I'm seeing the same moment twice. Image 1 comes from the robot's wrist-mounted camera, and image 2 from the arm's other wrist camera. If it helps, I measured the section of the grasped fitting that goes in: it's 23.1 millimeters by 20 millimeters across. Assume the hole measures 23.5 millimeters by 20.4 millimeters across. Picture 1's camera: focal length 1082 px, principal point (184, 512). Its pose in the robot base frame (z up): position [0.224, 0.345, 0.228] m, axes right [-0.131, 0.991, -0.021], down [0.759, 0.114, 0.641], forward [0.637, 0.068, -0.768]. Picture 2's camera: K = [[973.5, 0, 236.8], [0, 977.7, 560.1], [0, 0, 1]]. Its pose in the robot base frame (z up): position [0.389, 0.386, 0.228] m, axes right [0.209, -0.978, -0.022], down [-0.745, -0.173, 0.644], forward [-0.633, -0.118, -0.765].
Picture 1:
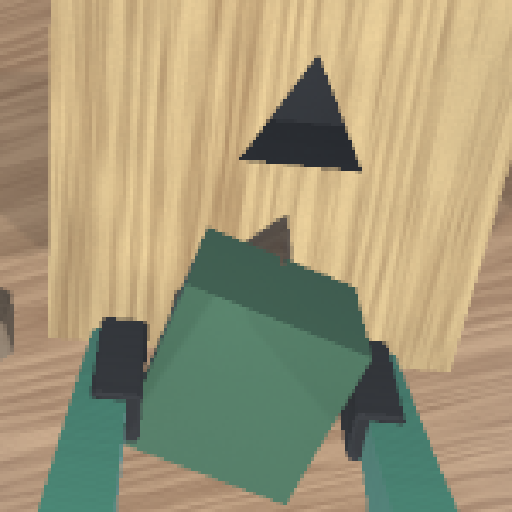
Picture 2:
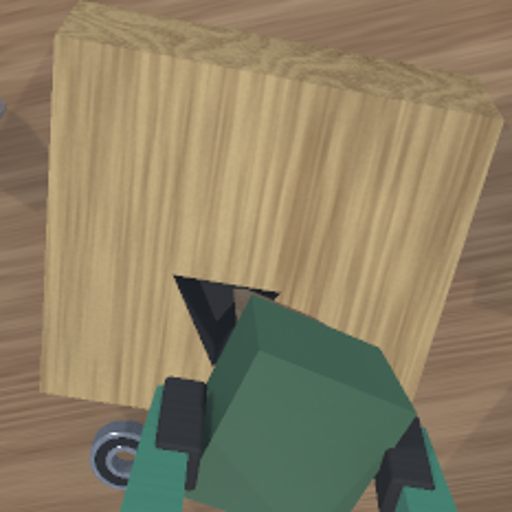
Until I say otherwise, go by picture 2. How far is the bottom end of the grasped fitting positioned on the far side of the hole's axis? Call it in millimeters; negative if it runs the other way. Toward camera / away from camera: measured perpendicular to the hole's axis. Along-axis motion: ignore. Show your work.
Picture 2: leading end at (270, 320), hole at (222, 312)
Picture 1: leading end at (257, 259), hole at (306, 130)
Let g be the gap along the axis, d the offset away from picture 2's camera, and s the offset to the right in picture 2
s ≈ 9.8 mm
In picture 2 it looks 0.7 mm out along the axis: 0.44 g + 0.9 d - 0.05 s = 0.7
In picture 1 it looks 18.8 mm out along the axis: 0.36 g - 0.92 d - 0.18 s = 18.8
Solving: g = 26.9 mm, d = -11.8 mm
So: -11.8
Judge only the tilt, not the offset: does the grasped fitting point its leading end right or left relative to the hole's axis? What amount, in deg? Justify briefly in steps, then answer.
Leading end at (270, 320)
30 mm back along its center line: (286, 406)
If it were straight, that would be at (271, 403)
The difference has a component of 15.8 px right
At about 6.04 px/mm, that's 15.8 / 6.04 = 2.6 mm
Its rear end leans asin(2.6 / 30) = 5° that way, so its leading end points left
So: Left, 5 deg
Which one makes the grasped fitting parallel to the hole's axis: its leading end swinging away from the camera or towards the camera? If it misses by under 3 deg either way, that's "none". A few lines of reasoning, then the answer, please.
Leading end at (270, 320)
30 mm back along its center line: (286, 406)
If it were straight, that would be at (271, 403)
The difference has a component of 2.2 px away from the camera
At about 5.27 px/mm, that's 2.2 / 5.27 = 0.4 mm
Its rear end leans asin(0.4 / 30) = 1° that way, so its leading end points towards the camera
So: none
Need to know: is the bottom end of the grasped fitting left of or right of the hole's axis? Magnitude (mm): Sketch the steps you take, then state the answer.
Leading end at (270, 320), hole at (222, 312)
Gap along the axis ≈ 27.0 mm
Pushed straight in, it lands at (269, 261)
Its miss has a component of 45.9 px right
Scale that way ≈ 4.67 px/mm
Offset = 45.9 / 4.67 = 9.8 mm
So: Right, 9.8 mm
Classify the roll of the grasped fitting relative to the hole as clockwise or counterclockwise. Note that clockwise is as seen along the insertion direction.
Clockwise
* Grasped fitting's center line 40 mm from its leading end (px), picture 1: (241, 386)
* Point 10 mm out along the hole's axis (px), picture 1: (309, 151)
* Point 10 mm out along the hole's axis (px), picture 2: (220, 334)
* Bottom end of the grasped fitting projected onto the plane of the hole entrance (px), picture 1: (253, 194)
